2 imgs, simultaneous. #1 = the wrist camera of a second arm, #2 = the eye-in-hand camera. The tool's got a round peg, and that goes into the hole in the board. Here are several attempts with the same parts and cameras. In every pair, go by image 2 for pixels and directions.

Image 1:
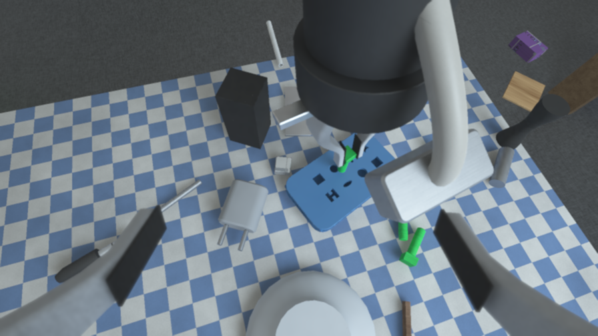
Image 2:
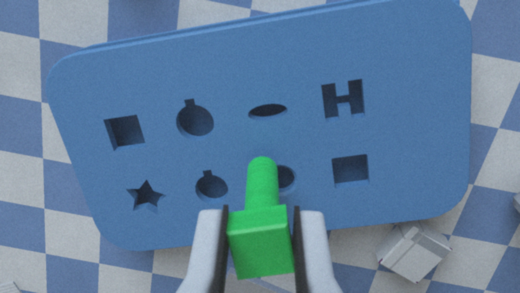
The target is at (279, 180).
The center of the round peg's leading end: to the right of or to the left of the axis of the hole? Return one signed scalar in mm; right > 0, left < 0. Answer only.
-5.0
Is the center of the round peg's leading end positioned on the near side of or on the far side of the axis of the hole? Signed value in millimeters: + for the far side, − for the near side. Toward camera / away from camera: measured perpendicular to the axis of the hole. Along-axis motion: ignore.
-5.4
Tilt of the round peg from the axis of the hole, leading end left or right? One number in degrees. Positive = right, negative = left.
-3
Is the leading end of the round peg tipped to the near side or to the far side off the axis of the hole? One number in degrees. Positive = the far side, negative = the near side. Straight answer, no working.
0
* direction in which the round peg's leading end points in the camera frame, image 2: [0.01, -0.41, 0.91]

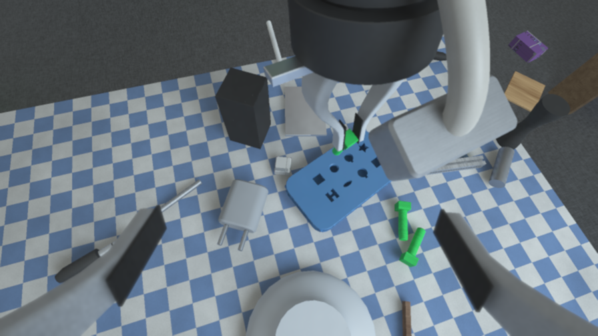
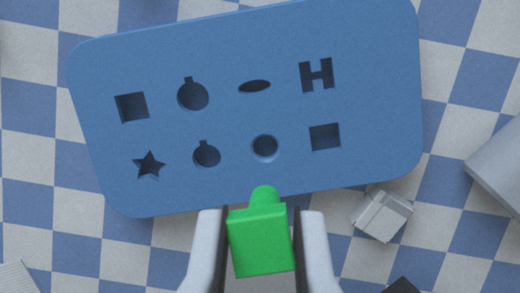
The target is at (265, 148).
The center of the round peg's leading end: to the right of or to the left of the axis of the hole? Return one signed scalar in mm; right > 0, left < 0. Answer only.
-0.1
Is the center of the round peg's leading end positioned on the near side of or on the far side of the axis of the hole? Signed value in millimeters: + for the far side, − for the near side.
+4.7
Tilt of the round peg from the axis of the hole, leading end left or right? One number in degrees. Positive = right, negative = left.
+2
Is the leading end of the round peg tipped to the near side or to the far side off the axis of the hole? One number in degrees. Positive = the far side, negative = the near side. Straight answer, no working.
+12
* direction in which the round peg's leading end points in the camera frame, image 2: [0.04, -0.14, 0.99]
